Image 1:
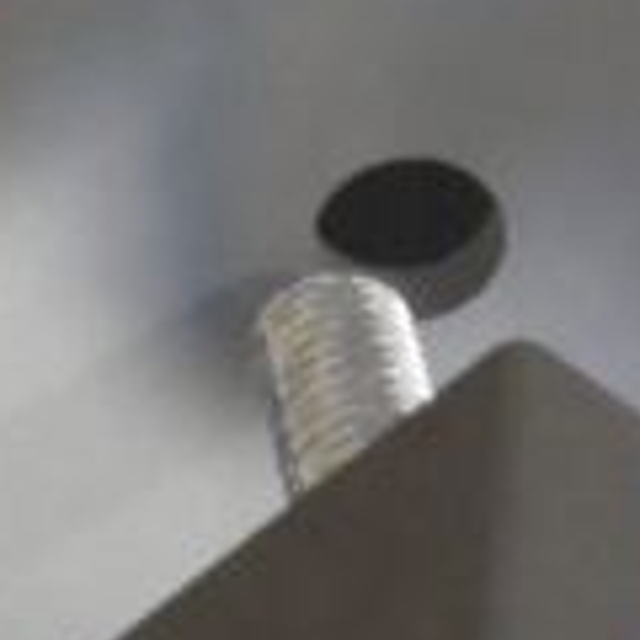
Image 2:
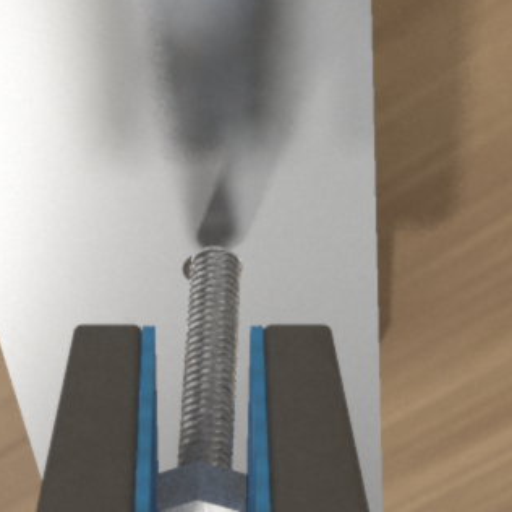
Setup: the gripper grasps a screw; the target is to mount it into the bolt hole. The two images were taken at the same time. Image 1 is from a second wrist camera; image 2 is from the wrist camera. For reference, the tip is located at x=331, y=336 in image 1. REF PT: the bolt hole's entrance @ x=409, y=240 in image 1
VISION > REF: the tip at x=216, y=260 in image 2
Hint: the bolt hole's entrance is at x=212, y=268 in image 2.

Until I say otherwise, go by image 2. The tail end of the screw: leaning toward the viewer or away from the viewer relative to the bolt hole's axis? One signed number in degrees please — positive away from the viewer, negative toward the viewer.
+1
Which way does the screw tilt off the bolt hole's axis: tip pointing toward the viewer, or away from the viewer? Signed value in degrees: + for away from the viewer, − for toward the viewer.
-1
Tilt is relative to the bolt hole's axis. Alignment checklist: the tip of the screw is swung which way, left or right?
right
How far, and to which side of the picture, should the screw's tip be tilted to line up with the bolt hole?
5° to the left
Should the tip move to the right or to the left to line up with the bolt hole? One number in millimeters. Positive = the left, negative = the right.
+0.3
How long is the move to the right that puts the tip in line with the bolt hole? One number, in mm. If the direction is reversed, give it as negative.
-0.3
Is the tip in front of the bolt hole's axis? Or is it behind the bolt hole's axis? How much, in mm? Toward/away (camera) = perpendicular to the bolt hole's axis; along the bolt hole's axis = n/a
in front, 2.6 mm
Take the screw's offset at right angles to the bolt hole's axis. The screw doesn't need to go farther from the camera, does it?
Yes, it does.
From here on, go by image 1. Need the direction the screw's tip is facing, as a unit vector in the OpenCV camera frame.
[-0.18, -0.47, 0.86]
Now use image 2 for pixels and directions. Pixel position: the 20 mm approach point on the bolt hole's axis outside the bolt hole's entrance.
x=224, y=498
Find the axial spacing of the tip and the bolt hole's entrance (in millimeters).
1.2 mm
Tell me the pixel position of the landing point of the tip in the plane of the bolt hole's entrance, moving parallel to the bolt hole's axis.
x=215, y=247
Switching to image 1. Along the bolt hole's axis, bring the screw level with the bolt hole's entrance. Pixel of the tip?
x=327, y=307
